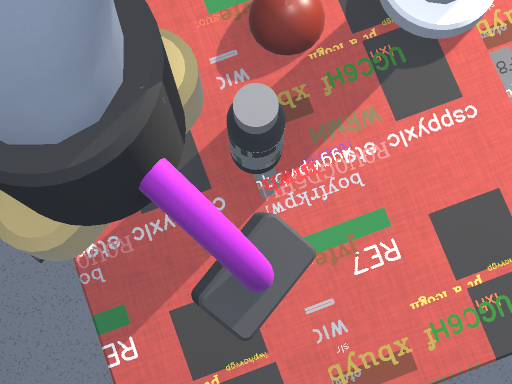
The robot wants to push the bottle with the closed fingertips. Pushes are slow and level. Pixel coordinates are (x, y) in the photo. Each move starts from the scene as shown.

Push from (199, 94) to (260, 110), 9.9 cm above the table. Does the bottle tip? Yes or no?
Yes

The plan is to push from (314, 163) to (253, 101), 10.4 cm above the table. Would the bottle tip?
Yes

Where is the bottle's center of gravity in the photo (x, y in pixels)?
(256, 131)
